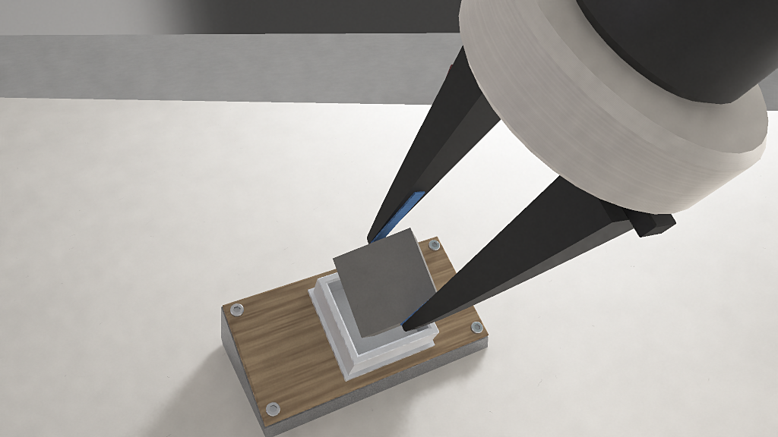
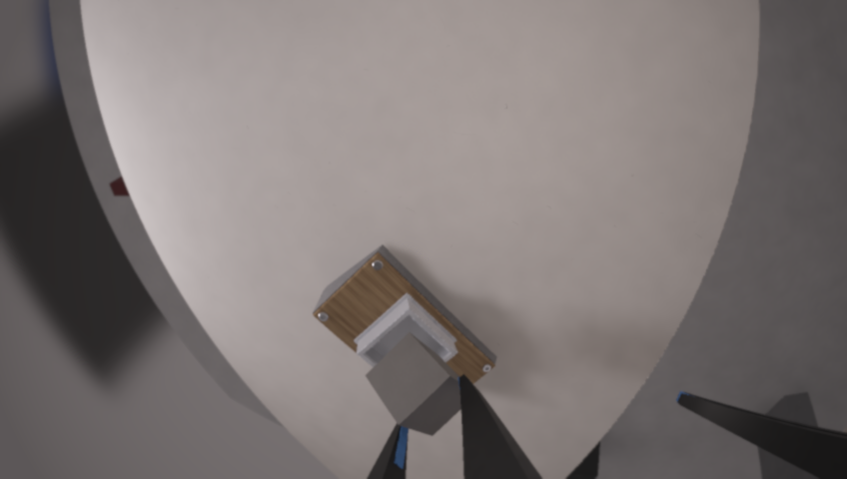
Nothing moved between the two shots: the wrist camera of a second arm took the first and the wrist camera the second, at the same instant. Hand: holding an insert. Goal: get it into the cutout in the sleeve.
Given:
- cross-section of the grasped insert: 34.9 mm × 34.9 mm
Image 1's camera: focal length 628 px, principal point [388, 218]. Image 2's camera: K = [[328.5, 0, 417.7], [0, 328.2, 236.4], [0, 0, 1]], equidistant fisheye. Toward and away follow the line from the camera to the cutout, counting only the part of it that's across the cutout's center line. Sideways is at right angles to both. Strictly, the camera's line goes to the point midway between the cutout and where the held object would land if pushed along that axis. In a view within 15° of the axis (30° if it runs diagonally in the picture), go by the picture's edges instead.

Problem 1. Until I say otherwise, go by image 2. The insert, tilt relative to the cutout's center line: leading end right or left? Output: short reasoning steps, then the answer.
Leading end at [403, 365]
30 mm back along its center line: [431, 399]
If it were straight, that would be at [407, 396]
The difference has a component of 24.0 px right
At about 1.95 px/mm, that's 24.0 / 1.95 = 12.3 mm
Its back end leans asin(12.3 / 30) = 24° that way, so its leading end points left
So: Left

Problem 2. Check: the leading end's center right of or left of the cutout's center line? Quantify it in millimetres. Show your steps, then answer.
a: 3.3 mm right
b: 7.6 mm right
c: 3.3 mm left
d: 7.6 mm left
Leading end at [403, 365], cutout at [407, 354]
Gap along the axis ≈ 17.5 mm
Pushed straight in, it lands at [401, 350]
Its miss has a component of 5.2 px left
Scale that way ≈ 1.58 px/mm
Offset = 5.2 / 1.58 = 3.3 mm
So: c

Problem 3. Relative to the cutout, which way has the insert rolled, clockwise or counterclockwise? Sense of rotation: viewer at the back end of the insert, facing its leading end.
Clockwise

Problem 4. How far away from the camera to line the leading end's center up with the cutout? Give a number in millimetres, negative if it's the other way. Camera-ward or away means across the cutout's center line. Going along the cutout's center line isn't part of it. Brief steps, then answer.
Image 2: leading end at [403, 365], cutout at [407, 354]
Image 1: leading end at [395, 287], cutout at [378, 305]
Let g be the gap along the axis, d the offset away from image 2's camera, and s the offset to the right in image 2
s ≈ -3.3 mm
In image 2 it looks 6.0 mm out along the axis: 0.53 g + 0.85 d + 0.01 s = 6.0
In image 1 it looks 2.8 mm across the axis (right is positive): -0.97 d + 0.25 s = 2.8
Solving: g = 17.4 mm, d = -3.7 mm
So: 3.7

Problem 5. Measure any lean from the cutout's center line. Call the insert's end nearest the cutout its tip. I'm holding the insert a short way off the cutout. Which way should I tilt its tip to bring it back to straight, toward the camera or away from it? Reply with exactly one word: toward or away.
away

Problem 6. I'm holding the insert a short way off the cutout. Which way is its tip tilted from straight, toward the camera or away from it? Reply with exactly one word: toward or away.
toward

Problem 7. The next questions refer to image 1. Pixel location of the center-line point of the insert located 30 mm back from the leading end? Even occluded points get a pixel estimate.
[388, 283]

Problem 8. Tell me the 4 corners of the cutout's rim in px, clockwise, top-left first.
[327, 283], [396, 260], [429, 327], [358, 354]

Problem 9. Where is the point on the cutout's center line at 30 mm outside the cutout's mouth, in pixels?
[392, 280]

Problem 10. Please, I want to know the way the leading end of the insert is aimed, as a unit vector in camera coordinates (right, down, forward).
[0.11, 0.16, 0.98]

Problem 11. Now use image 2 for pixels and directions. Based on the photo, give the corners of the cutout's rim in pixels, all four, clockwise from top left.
[365, 354], [409, 316], [449, 353], [406, 387]

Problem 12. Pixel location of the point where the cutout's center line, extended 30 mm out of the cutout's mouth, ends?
[411, 381]

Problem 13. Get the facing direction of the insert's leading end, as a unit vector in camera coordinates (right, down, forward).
[-0.52, -0.35, 0.78]

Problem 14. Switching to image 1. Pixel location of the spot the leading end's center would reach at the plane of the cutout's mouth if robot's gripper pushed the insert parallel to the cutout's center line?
[387, 301]

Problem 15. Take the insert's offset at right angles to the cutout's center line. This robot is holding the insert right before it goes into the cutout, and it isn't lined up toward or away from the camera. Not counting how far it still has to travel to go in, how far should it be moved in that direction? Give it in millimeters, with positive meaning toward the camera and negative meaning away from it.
+4.2 mm

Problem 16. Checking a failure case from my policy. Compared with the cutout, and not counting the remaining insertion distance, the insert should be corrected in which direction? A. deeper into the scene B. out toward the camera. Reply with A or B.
B

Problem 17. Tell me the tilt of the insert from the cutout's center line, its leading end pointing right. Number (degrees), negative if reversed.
7

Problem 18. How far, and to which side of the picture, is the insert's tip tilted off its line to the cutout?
7° to the right
